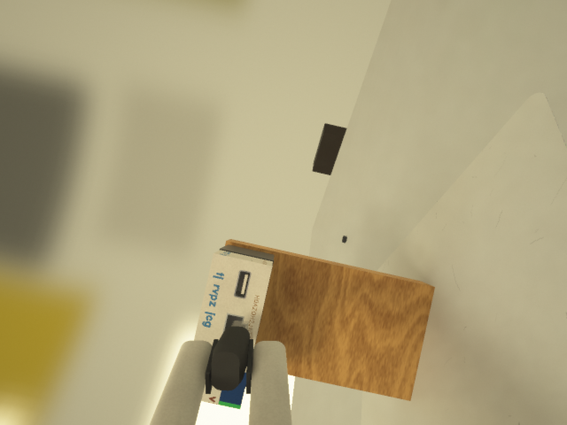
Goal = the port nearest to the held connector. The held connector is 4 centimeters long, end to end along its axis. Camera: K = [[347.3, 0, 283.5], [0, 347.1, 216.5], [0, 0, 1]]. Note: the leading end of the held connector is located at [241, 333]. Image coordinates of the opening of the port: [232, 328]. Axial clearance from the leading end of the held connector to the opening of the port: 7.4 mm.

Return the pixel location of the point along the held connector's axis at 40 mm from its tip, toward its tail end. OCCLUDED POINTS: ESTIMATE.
[225, 370]
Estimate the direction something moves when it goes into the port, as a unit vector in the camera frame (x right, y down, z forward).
[-0.02, 0.01, 1.00]
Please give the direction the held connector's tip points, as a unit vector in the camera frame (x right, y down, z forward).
[0.01, 0.00, 1.00]
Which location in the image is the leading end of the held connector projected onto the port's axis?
[230, 333]
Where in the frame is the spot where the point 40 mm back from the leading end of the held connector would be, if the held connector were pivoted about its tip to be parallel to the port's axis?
[229, 369]
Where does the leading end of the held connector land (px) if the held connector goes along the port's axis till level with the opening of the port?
[242, 328]
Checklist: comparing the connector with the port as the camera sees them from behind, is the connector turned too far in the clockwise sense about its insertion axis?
No
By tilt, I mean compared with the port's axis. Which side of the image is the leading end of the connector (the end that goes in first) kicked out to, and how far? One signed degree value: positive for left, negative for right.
-1.9°
